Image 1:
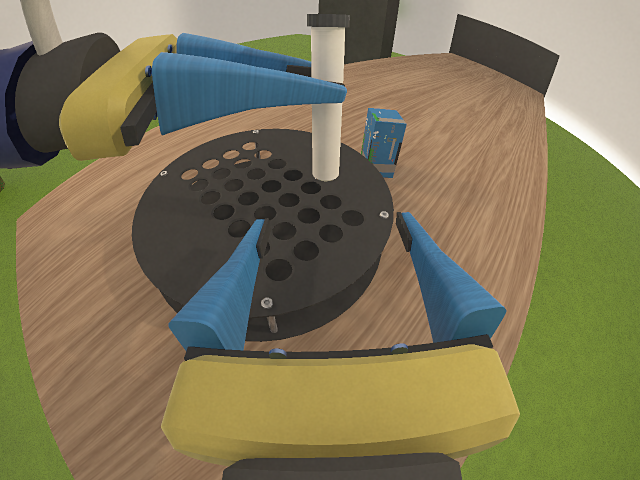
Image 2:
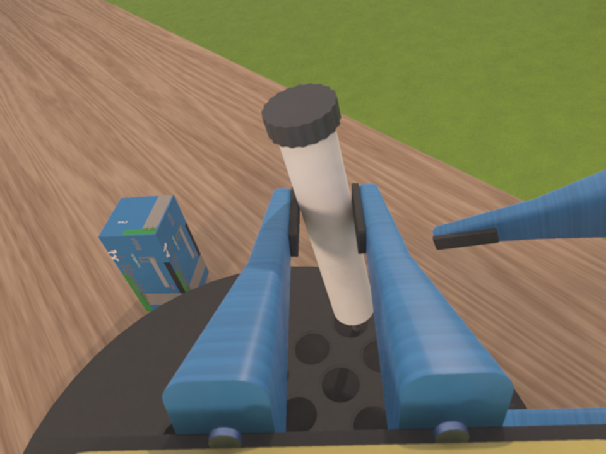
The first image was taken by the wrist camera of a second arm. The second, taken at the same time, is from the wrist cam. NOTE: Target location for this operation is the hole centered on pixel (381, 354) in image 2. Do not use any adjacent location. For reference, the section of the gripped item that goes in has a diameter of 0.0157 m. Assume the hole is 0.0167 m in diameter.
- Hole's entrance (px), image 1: (331, 232)
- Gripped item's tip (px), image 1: (325, 174)
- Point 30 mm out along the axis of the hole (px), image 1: (334, 199)
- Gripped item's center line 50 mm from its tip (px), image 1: (327, 94)
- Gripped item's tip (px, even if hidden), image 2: (354, 309)
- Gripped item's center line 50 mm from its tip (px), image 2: (329, 219)
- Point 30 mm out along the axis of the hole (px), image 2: (377, 316)
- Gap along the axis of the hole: 42.8 mm
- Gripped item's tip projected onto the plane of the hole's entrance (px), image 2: (362, 365)
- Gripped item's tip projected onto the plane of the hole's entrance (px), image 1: (321, 223)

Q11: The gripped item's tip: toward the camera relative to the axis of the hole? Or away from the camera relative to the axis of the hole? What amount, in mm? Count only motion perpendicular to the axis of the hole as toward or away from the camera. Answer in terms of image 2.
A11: Toward, 4.8 mm

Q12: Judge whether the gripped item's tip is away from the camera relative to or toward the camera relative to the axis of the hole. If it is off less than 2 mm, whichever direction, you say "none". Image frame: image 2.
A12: Toward

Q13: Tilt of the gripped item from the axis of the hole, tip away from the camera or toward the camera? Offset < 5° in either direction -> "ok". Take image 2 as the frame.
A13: ok

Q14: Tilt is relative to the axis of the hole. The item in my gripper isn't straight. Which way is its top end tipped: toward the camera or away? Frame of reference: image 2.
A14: Toward the camera.

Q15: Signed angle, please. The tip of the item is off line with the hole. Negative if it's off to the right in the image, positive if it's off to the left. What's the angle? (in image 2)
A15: -3.9°
